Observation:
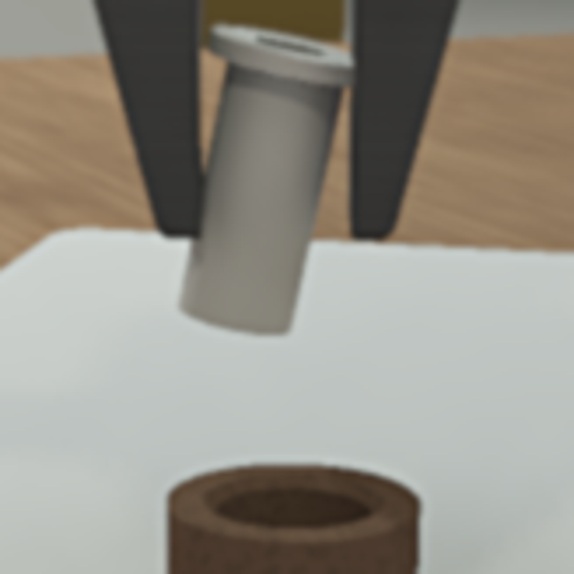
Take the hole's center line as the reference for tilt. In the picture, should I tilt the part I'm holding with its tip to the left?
No
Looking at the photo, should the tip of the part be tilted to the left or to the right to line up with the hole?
To the right.
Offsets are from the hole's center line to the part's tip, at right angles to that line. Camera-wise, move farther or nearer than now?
Nearer
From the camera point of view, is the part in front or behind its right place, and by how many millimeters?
Behind, 31.9 mm
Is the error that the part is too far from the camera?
Yes
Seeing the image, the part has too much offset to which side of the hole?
The left
